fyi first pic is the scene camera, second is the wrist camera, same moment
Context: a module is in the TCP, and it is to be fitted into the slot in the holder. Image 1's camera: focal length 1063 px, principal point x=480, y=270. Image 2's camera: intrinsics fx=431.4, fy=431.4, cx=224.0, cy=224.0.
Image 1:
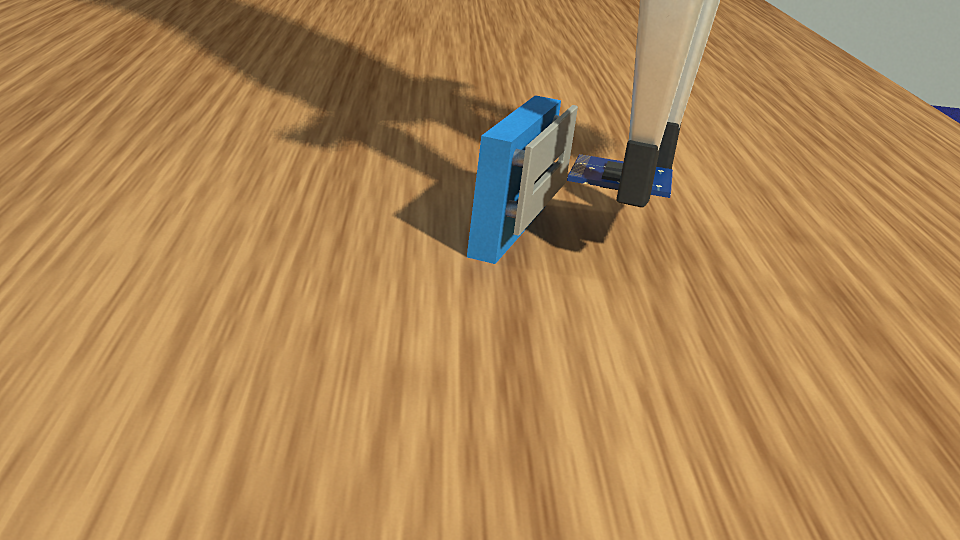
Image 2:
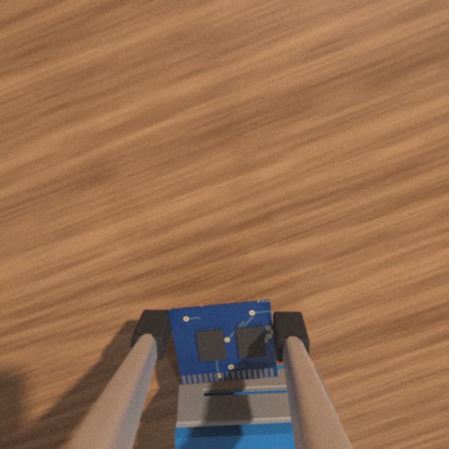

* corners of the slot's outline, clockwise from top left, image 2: x=203, y=389, x=301, y=385, x=303, y=391, x=203, y=395
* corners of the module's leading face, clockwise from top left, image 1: x=579, y=154, x=578, y=158, x=566, y=180, x=567, y=175
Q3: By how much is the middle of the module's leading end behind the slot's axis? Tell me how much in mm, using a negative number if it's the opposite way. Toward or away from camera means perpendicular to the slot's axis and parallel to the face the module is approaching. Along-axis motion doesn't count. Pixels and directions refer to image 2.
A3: -1
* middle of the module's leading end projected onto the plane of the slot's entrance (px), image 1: x=557, y=163
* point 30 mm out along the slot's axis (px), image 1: x=645, y=191
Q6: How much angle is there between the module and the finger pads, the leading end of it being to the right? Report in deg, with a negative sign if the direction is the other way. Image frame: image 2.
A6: 7
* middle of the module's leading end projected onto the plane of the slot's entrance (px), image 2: x=229, y=391
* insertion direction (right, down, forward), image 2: [0.00, 0.95, 0.30]
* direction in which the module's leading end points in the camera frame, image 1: [-0.97, -0.18, 0.14]
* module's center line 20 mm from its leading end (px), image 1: x=636, y=177
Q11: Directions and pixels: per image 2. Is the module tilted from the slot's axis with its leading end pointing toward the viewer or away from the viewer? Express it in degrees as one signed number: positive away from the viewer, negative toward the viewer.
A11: 1
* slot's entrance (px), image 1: x=550, y=171
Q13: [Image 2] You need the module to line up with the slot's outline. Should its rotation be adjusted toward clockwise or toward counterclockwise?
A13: It should be adjusted toward counterclockwise.
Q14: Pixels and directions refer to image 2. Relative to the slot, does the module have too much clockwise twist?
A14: Yes.
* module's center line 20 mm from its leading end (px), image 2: x=222, y=332
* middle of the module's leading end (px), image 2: x=229, y=379
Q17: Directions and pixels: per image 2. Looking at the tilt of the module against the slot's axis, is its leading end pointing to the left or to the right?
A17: right
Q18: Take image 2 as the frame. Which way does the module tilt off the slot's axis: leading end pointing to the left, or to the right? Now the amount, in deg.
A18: right, 7°
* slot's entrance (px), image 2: x=253, y=390
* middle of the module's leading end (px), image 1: x=573, y=166
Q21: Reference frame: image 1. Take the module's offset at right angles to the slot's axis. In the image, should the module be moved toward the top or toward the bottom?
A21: Bottom
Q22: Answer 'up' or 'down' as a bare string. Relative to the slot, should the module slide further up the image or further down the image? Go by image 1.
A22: down
